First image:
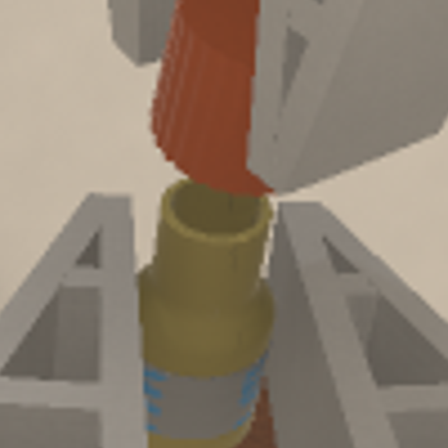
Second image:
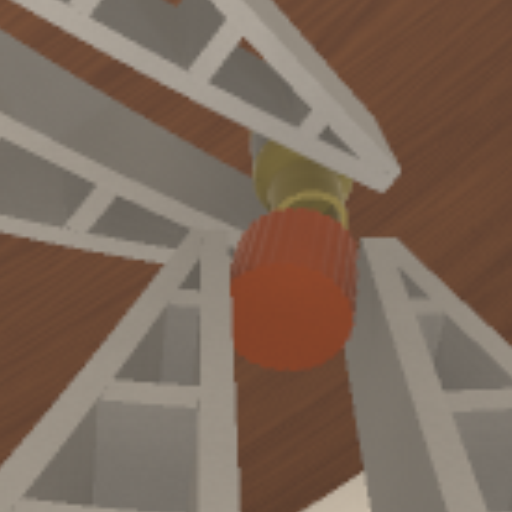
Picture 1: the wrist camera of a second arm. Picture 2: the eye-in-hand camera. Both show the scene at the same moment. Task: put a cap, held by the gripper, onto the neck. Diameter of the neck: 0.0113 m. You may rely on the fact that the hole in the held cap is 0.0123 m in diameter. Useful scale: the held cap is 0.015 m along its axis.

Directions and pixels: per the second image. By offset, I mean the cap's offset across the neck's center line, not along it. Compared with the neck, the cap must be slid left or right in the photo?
Right
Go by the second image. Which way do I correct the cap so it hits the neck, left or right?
right
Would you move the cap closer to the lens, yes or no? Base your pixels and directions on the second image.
No
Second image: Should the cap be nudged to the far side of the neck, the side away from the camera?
Yes
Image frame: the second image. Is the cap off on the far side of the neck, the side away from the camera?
No
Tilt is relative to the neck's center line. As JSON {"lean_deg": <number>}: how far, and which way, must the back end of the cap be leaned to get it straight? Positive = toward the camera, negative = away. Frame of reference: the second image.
{"lean_deg": -3}
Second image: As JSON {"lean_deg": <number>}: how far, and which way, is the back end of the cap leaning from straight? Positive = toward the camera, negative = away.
{"lean_deg": 3}
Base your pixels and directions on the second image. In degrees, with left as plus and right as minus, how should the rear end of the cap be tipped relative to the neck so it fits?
-9°
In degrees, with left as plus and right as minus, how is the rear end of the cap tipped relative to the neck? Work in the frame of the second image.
+9°
